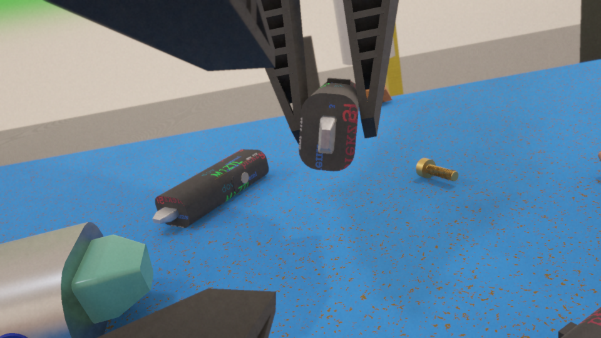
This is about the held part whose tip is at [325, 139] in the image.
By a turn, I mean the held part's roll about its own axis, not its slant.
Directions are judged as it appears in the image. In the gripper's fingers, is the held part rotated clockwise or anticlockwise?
clockwise
